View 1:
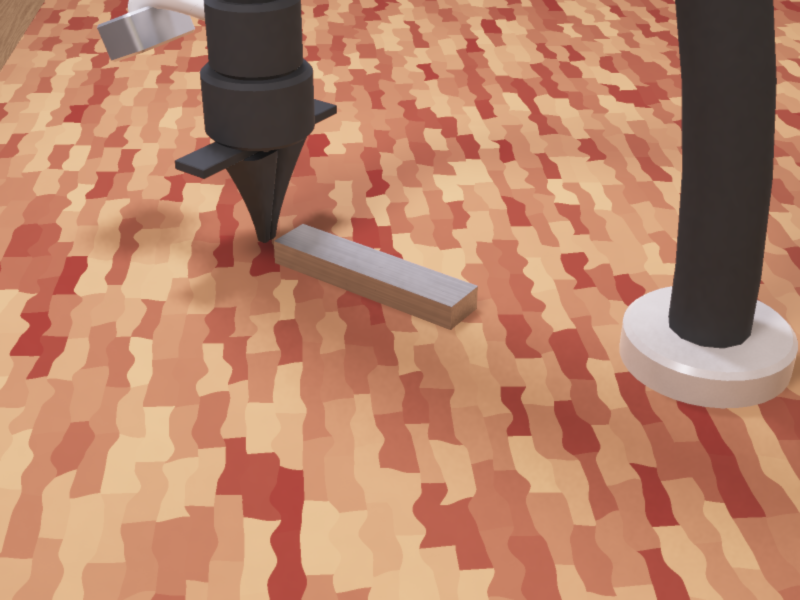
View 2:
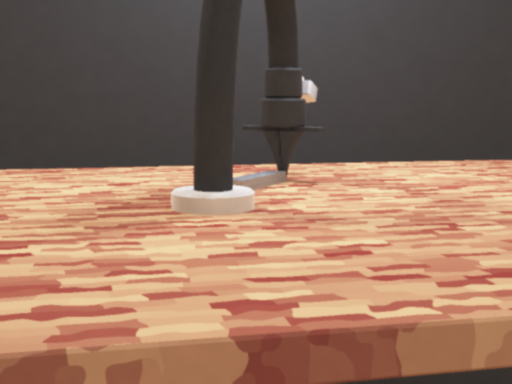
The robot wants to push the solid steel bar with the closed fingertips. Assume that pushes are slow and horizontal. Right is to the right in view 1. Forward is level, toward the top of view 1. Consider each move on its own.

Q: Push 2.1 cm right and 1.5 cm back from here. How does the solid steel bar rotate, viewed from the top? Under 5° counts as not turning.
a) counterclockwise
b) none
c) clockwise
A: b

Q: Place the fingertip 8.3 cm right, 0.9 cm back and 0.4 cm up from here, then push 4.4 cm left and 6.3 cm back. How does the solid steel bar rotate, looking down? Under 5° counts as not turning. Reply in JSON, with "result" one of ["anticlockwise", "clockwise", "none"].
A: {"result": "anticlockwise"}

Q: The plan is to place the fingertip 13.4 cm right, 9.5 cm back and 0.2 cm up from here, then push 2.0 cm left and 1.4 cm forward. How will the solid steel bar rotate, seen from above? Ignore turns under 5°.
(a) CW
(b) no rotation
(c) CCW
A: b

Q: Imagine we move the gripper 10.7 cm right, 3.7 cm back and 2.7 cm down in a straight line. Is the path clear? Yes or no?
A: No

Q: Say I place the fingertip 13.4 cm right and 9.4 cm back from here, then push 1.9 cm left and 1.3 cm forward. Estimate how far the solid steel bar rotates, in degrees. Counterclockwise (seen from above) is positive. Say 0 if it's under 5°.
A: 0

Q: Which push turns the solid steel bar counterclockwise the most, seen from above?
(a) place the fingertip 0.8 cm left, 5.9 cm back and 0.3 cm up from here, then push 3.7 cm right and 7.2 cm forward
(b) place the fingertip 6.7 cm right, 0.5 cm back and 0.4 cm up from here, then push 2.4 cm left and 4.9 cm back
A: (b)
